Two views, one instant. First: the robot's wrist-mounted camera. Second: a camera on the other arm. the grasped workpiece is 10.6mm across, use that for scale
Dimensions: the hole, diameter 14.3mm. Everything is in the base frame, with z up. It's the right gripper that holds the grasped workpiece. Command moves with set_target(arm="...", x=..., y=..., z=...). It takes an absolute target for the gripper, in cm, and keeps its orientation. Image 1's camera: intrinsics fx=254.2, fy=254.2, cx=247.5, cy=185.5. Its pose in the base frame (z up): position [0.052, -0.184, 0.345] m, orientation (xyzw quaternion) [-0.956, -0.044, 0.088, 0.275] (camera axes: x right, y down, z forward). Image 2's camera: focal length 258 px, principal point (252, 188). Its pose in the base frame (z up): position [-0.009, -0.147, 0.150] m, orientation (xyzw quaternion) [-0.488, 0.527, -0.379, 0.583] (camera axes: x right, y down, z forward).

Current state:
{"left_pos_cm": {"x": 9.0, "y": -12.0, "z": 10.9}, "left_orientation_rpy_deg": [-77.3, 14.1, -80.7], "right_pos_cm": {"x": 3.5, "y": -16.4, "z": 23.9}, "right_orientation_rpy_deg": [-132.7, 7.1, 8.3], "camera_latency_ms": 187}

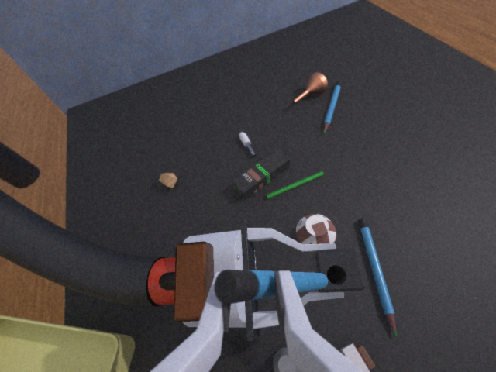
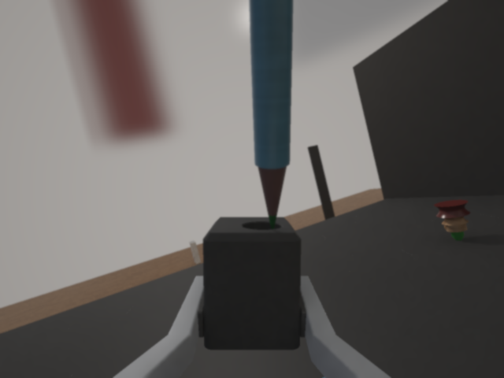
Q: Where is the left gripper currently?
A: {"x": 9.0, "y": -12.0, "z": 10.9}
